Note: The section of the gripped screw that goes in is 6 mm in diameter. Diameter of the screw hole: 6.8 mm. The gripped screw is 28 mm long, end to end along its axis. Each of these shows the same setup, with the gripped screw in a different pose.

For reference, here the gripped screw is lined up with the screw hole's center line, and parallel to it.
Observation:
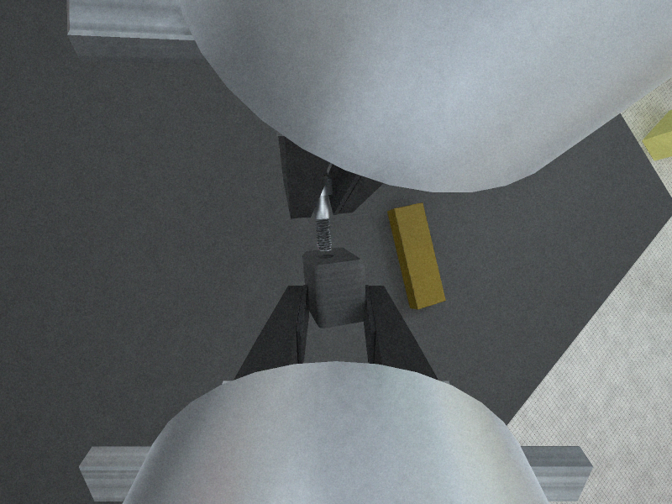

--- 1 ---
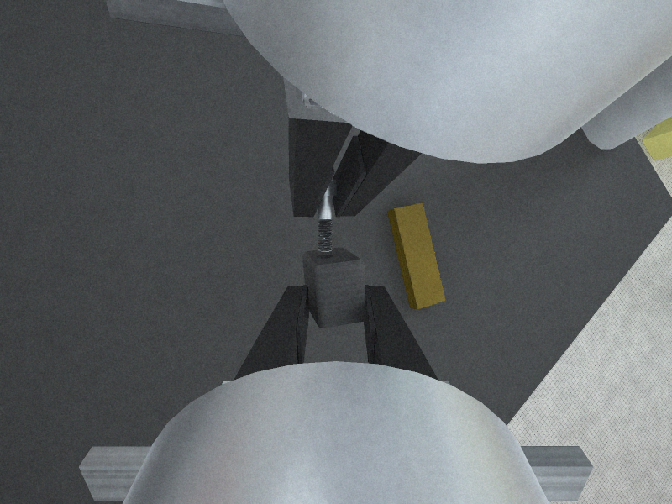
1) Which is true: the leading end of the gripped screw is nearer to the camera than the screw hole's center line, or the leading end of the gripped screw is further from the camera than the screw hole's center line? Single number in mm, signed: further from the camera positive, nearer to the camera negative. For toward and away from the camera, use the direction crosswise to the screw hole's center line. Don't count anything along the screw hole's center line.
0.0
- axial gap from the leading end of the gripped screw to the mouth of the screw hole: 2.2 mm
